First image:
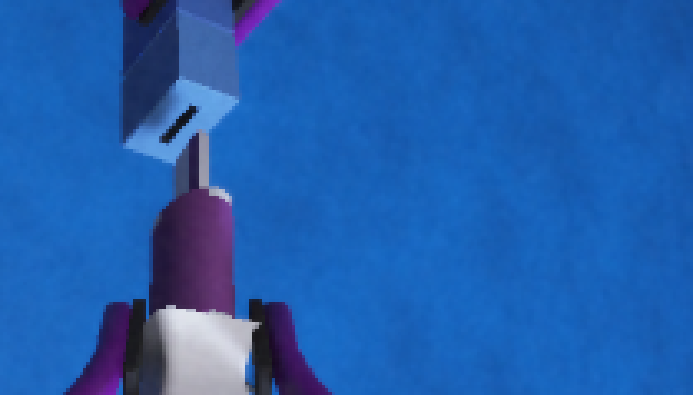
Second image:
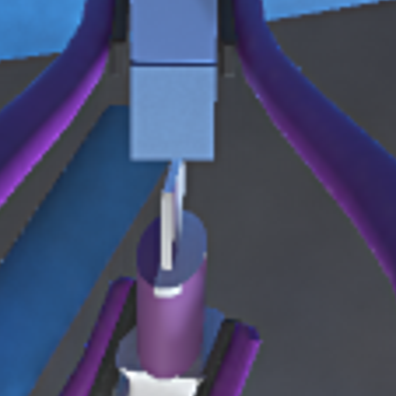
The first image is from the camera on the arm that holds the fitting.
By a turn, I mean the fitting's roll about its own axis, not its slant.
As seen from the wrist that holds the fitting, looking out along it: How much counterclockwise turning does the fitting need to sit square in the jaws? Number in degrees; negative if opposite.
+23
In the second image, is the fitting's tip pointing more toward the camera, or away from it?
toward
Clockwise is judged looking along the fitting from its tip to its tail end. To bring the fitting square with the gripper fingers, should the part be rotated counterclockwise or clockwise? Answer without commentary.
clockwise
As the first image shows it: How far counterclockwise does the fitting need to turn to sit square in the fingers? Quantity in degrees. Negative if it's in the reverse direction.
+23
